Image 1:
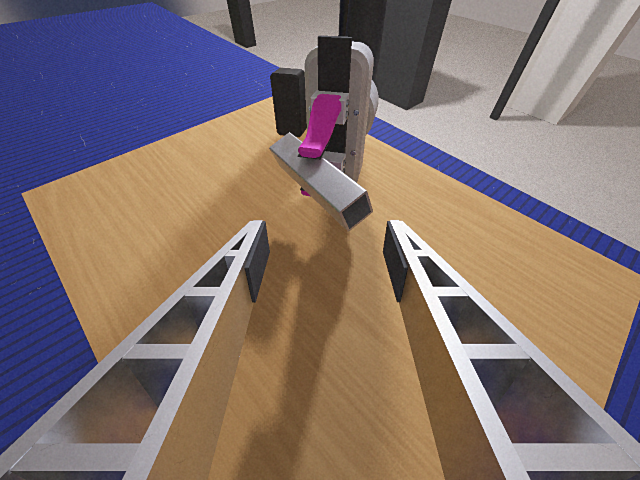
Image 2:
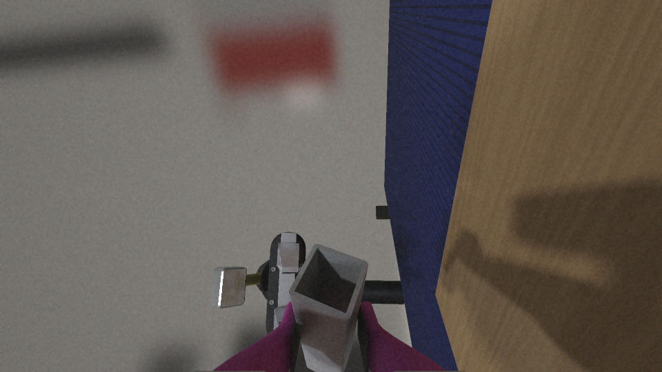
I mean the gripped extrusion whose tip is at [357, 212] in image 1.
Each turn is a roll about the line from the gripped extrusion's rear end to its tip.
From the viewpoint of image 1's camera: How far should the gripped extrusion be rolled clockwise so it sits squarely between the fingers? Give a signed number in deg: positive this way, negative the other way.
23

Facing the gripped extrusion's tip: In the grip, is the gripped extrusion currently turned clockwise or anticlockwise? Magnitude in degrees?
23° anticlockwise

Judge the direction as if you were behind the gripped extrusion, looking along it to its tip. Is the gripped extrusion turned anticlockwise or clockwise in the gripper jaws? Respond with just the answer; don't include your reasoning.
Clockwise

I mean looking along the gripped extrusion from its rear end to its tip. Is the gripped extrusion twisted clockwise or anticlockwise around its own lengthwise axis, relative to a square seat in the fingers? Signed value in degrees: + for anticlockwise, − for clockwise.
-23
